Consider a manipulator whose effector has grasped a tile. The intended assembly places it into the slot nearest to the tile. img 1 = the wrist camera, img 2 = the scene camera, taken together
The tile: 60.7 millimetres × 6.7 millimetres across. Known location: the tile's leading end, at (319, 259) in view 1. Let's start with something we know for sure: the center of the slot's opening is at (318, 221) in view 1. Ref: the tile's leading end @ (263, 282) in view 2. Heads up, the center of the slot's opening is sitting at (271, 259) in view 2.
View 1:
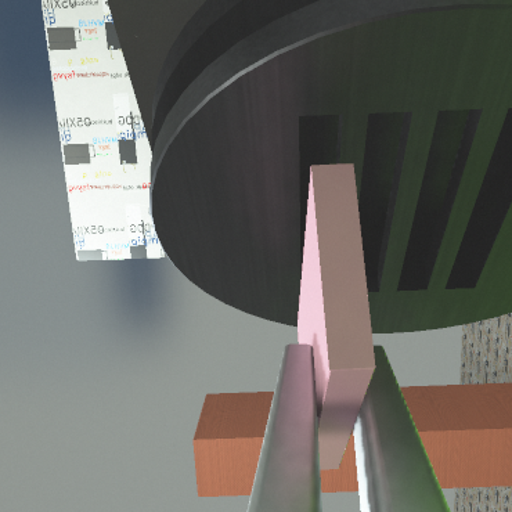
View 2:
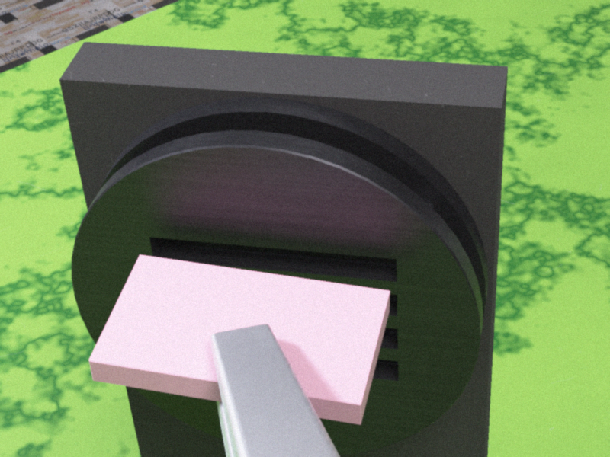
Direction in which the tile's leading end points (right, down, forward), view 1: [-0.07, -0.95, 0.30]
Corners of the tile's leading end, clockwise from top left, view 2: (140, 254), (390, 290), (389, 310), (143, 274)
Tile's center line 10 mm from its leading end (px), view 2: (252, 311)
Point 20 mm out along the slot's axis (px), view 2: (251, 315)
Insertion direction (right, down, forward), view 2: [0.20, -0.63, 0.75]
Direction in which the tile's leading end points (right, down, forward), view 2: [0.22, -0.65, 0.72]
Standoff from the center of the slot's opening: 8.5 mm
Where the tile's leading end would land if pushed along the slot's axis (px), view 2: (271, 259)
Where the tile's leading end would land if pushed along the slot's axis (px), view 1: (318, 221)
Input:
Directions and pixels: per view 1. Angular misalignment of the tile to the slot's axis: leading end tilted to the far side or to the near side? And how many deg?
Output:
1 deg to the near side
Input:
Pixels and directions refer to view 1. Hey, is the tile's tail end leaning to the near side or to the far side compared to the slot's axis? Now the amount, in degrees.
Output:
1 deg to the far side
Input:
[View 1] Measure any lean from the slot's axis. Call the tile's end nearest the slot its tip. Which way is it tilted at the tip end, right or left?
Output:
left
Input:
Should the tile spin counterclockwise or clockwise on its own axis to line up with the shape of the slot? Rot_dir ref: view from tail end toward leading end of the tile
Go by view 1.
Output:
Counterclockwise
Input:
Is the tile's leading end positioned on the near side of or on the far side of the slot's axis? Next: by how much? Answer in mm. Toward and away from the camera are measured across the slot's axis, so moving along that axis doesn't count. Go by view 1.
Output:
0.0 mm
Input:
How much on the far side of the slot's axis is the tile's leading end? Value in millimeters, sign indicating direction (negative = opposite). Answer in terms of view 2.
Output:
0.0
